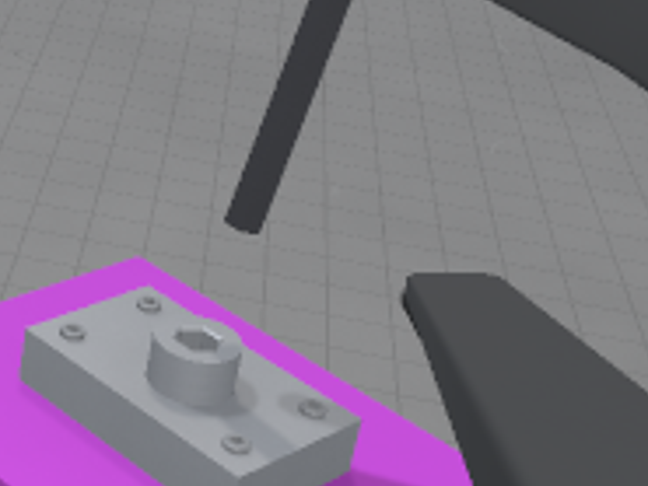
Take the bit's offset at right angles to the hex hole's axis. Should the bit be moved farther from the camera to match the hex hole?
No
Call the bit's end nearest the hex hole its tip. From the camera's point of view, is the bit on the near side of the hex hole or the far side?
The far side.
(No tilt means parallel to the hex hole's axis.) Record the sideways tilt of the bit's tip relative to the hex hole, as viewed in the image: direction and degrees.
Left, 9°
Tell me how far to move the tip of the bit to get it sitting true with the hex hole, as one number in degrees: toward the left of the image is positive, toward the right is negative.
-9°
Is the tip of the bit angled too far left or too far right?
Too far left
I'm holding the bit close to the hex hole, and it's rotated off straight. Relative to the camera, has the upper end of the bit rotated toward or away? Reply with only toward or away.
away
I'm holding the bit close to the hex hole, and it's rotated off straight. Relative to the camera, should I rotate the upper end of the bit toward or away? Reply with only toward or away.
toward
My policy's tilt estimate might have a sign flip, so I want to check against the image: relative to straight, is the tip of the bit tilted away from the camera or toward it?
The tip is tilted toward the camera.
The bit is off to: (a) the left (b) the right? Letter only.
b
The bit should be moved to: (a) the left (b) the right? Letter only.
a
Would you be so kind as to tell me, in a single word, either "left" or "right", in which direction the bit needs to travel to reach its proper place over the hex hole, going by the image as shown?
left
